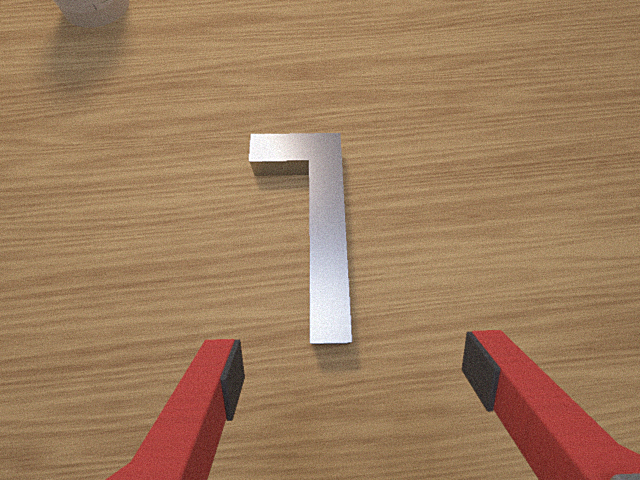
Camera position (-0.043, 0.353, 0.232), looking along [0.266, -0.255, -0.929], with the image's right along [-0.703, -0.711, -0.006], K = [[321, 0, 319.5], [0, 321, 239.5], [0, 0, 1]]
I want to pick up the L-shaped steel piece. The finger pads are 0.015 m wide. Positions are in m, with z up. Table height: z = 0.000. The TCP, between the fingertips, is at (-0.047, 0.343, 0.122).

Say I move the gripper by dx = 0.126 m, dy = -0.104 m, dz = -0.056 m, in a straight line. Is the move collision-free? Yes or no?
Yes
